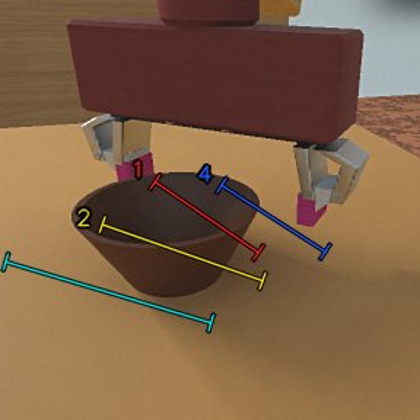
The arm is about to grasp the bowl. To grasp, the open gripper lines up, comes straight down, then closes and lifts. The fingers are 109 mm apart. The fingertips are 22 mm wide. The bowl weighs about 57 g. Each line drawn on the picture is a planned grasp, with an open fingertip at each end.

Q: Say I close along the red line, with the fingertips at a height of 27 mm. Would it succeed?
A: Yes
